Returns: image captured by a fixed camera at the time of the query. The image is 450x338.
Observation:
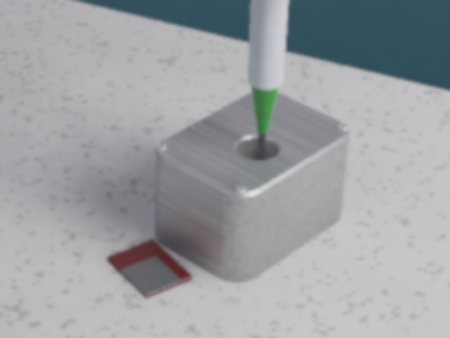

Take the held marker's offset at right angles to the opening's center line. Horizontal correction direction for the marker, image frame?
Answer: left
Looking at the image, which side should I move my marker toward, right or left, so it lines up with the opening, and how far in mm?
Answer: Left, 1.7 mm
